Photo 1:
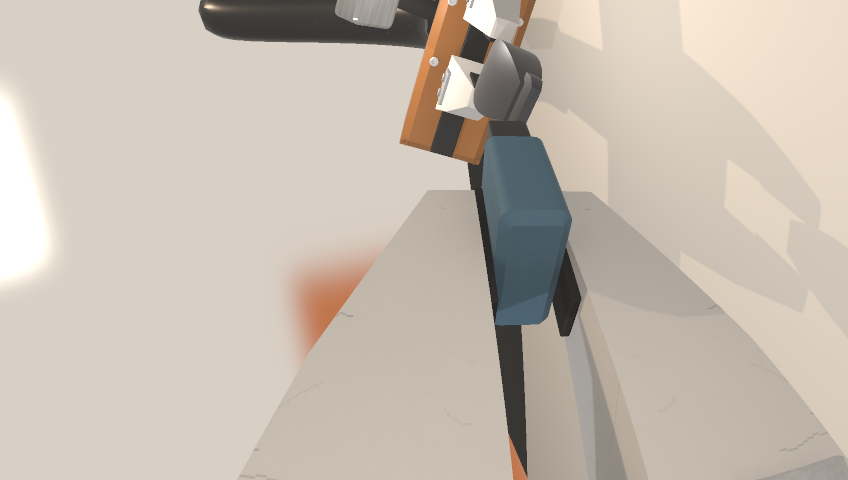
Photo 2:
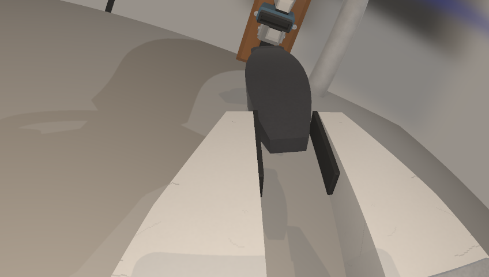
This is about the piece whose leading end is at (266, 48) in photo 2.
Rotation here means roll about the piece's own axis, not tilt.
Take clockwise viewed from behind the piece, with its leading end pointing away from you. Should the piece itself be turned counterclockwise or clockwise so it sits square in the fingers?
Clockwise
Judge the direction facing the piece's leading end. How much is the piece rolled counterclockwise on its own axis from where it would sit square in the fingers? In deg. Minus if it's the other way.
-5
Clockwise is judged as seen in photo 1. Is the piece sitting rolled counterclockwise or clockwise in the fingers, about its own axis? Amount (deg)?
5 degrees clockwise
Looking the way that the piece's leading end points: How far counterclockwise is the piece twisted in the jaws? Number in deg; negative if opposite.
5
